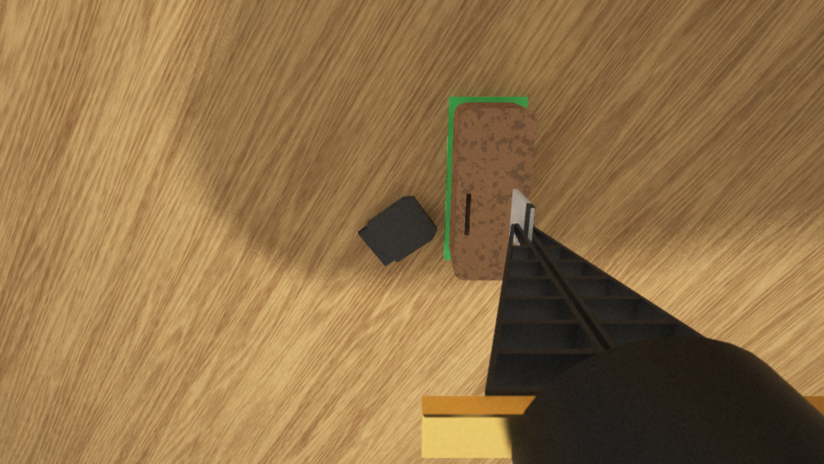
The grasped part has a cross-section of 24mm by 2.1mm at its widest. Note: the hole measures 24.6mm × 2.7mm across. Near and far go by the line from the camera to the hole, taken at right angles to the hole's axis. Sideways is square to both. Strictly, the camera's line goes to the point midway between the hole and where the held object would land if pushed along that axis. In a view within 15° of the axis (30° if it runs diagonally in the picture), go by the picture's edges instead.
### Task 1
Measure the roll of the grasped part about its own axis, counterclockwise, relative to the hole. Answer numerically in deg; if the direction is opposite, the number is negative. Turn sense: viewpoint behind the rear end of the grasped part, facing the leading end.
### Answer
0

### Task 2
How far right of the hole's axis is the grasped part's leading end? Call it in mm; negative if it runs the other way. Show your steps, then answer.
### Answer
Leading end at [512, 212], hole at [467, 214]
Gap along the axis ≈ 24.2 mm
Pushed straight in, it lands at [503, 197]
Its miss has a component of 39.2 px right
Scale that way ≈ 1.83 px/mm
Offset = 39.2 / 1.83 = 21.4 mm
=> 21.4

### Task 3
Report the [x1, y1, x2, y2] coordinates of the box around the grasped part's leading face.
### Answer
[508, 188, 517, 235]

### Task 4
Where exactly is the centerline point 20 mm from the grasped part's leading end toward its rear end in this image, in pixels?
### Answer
[523, 225]

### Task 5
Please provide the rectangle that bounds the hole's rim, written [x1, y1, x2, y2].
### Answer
[464, 193, 471, 234]

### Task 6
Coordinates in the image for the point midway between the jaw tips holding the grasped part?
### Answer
[520, 227]

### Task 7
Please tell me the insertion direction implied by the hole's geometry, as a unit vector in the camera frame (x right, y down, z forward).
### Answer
[0.00, -0.38, 0.93]

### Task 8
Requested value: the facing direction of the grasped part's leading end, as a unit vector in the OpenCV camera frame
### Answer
[0.00, -0.34, 0.94]

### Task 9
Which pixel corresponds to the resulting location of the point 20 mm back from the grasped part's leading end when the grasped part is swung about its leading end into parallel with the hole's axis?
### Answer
[522, 227]

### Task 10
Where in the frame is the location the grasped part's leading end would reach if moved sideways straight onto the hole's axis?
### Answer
[473, 230]
